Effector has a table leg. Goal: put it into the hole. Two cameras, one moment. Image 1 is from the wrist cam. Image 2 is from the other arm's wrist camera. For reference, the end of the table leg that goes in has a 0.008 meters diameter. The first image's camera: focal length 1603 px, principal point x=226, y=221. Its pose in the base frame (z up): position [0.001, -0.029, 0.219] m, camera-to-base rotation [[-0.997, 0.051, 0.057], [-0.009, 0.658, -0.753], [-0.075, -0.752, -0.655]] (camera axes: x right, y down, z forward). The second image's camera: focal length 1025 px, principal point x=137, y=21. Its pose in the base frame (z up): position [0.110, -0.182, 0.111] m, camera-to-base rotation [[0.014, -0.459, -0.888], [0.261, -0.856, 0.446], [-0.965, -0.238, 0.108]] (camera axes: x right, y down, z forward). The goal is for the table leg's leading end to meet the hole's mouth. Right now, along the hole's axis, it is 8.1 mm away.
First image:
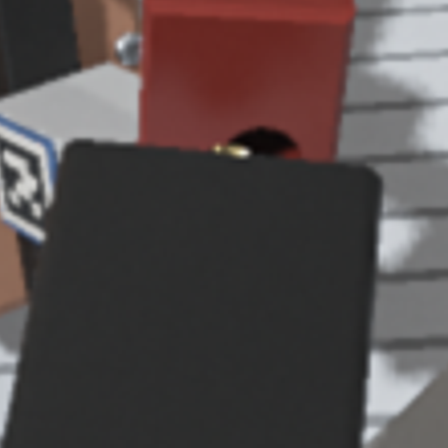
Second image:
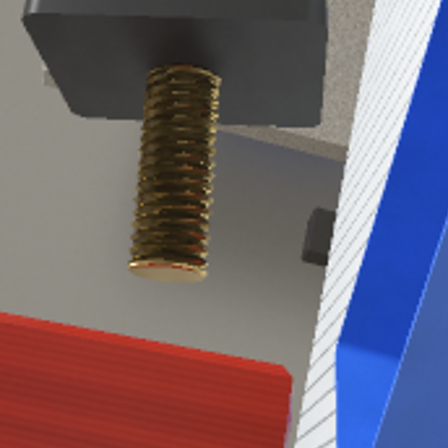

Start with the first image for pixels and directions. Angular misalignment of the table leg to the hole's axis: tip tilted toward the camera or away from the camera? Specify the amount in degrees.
away, 6°
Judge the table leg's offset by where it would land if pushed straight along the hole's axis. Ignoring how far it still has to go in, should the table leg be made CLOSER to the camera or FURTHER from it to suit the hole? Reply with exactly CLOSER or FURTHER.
FURTHER
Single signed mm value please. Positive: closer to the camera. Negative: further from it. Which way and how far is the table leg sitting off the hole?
4
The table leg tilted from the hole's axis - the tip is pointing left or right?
right
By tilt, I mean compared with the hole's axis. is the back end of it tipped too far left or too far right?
left
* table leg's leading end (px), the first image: x=227, y=176
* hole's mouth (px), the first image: x=261, y=160
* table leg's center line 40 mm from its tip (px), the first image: x=194, y=416
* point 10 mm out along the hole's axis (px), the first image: x=264, y=215
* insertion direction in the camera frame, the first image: [-0.01, -0.61, 0.79]
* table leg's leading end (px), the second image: x=167, y=274
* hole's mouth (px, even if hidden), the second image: x=190, y=375
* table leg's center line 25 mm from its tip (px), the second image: x=186, y=40
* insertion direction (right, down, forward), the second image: [-0.21, 0.86, -0.47]
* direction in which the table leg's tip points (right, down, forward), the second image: [-0.10, 0.90, -0.42]
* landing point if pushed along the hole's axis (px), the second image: x=150, y=359
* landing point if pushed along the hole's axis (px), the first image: x=226, y=132
